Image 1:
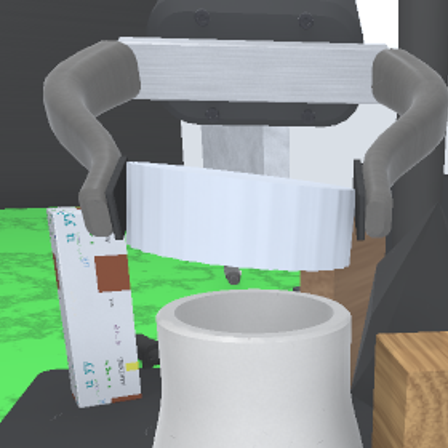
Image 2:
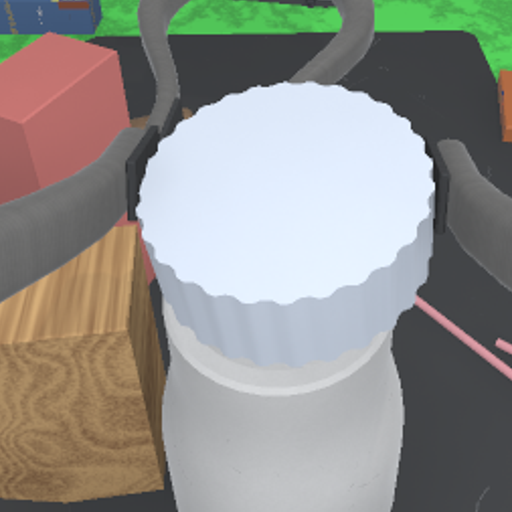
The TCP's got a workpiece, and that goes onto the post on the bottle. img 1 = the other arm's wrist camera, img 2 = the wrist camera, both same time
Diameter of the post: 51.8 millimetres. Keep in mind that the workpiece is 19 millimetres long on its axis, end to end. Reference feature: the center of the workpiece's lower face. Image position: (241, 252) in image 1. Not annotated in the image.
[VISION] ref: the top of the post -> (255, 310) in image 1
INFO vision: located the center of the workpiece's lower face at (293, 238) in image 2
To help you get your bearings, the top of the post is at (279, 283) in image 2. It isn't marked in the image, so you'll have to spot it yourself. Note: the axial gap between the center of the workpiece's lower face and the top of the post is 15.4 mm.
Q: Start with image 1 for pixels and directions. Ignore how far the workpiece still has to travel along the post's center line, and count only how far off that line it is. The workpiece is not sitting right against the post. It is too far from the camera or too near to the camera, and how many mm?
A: Too far from the camera, by 1.0 mm.

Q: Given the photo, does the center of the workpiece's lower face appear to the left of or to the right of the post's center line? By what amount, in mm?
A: Left, 3.2 mm

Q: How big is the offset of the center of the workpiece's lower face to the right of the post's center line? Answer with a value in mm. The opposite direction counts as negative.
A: -3.2

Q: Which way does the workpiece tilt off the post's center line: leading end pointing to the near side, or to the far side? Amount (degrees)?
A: Near side, 4°

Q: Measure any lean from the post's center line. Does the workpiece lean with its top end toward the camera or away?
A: away

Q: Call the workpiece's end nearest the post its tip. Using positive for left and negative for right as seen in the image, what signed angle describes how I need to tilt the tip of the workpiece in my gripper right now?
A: -5°

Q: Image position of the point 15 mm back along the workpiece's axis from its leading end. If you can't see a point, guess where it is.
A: (244, 192)

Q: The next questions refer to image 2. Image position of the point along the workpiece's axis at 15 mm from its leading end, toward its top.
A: (286, 189)

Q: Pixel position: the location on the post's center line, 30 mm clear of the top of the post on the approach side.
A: (276, 183)

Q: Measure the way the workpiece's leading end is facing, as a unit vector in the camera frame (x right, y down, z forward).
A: [0.09, 0.78, 0.61]

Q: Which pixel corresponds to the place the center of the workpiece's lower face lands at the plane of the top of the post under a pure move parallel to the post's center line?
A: (294, 287)

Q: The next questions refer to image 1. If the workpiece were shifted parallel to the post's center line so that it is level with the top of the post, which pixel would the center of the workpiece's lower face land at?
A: (243, 309)

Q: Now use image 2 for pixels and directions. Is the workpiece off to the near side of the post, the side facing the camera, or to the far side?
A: near

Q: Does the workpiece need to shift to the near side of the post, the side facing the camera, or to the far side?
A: far
